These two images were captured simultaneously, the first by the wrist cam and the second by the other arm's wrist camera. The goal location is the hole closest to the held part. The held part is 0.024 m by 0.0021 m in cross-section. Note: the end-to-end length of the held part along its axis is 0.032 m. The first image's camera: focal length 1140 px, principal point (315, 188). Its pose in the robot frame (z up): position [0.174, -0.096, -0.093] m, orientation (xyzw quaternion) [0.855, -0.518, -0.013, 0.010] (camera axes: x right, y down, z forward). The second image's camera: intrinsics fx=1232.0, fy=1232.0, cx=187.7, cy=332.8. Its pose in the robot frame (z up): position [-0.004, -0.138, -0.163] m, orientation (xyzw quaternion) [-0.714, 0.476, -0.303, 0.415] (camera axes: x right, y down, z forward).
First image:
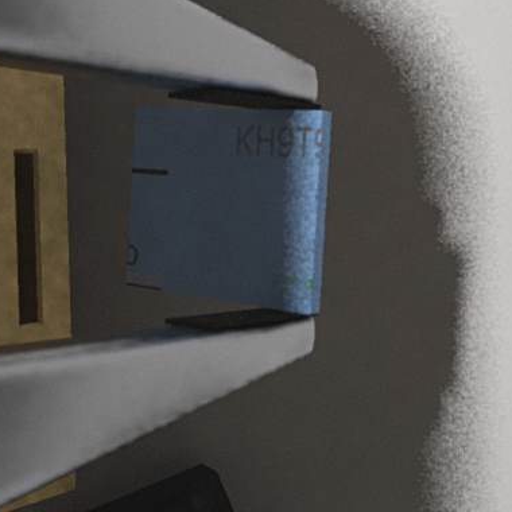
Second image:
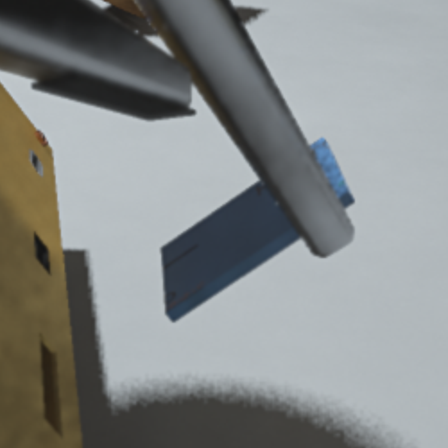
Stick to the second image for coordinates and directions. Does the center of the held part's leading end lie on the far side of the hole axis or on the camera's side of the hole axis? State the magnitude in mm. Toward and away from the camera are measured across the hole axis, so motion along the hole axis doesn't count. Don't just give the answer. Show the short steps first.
The second image: leading end at (165, 283), hole at (50, 382)
The first image: leading end at (135, 195), hole at (28, 238)
Let g be the gap along the axis, d the offset away from the second image's camera, and s the offset downward in the second image
s ≈ -3.0 mm
In the second image it looks 23.3 mm out along the axis: 0.96 g + 0.28 d = 23.3
In the first image it looks -6.3 mm across the axis (down is positive): -0.94 d + 0.34 s = -6.3
Solving: g = 22.6 mm, d = 5.6 mm
=> far side, 5.6 mm
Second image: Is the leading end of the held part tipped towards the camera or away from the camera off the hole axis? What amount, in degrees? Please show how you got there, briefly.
If it were straight, the held part would be seen about 81° from end-on
It's seen about 77° from end-on
Its rear end leans 81 - 77 = 4° towards the camera, so its leading end points away from the camera
=> away, 4°
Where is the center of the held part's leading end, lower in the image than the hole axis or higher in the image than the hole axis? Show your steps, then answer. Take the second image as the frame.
Leading end at (165, 283), hole at (50, 382)
Gap along the axis ≈ 22.6 mm
Pushed straight in, it lands at (48, 361)
Its miss has a component of 19.5 px up in the image
Scale that way ≈ 6.4 px/mm
Offset = 19.5 / 6.4 = 3.0 mm
=> higher
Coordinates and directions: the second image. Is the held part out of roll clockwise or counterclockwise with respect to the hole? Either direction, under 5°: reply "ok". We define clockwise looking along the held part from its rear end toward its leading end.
ok
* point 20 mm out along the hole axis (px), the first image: (124, 242)
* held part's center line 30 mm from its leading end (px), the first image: (307, 211)
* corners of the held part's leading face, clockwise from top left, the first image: (134, 106), (146, 107), (136, 283), (124, 284)
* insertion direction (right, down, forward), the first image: [-0.81, 0.00, 0.59]
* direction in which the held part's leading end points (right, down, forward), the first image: [-0.78, -0.06, 0.62]
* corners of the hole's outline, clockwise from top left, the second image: (41, 335), (54, 350), (60, 434), (46, 419)
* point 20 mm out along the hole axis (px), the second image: (157, 313)
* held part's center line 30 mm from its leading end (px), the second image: (327, 174)
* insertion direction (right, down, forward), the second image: [-0.83, 0.53, 0.17]
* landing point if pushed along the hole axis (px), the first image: (25, 195)
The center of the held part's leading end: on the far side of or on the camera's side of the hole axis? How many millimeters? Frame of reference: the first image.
camera's side, 0.8 mm
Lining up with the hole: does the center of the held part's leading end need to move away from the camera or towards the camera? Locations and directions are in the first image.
away
